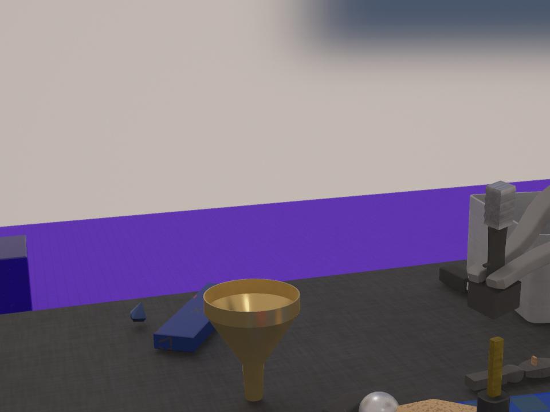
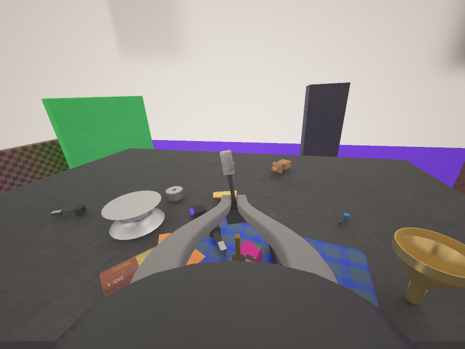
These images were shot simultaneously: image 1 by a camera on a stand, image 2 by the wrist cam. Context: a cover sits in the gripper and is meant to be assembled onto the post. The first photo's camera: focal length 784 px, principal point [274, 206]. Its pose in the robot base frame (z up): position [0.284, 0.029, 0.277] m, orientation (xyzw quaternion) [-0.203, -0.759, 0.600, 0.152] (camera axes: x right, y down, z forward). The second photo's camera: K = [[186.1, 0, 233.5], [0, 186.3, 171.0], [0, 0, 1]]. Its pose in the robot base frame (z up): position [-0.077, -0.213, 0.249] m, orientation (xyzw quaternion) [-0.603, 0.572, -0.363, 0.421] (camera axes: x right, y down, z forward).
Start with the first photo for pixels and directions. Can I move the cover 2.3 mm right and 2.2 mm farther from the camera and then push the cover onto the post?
No. Tilt the cover's rear end 10 degrees farther from the camera, pivoting on its lower end. Roll it 5 degrees clockwise, as seen from its rear end. Then make that move, and push it straight on.
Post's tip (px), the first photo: [496, 339]
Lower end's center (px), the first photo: [493, 306]
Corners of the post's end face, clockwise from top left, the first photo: [488, 338], [498, 336], [504, 339], [495, 342]
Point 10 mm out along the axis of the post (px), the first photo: [498, 317]
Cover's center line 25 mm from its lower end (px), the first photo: [496, 254]
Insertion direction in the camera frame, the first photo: [0.01, 0.97, 0.23]
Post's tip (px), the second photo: [237, 236]
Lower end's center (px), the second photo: [237, 218]
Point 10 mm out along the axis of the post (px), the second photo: [236, 226]
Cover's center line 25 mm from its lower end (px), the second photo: [232, 190]
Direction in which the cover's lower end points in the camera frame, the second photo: [0.16, 0.95, 0.25]
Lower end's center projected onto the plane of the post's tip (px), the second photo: [237, 233]
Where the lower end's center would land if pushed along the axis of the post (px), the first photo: [491, 340]
